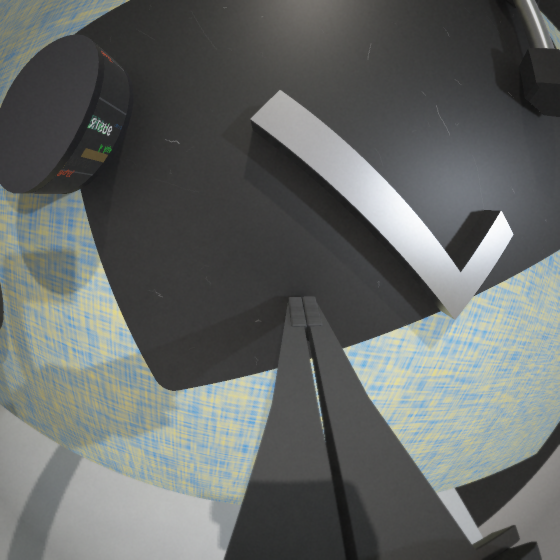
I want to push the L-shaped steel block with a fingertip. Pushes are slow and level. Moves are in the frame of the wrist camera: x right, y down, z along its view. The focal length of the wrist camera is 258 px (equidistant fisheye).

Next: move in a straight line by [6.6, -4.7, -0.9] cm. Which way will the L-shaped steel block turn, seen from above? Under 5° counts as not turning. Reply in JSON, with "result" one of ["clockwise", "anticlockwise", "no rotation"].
{"result": "no rotation"}

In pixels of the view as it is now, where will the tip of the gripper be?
[430, 210]

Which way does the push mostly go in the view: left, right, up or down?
right

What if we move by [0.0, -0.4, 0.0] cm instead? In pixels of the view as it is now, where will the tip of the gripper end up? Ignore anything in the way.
[301, 295]
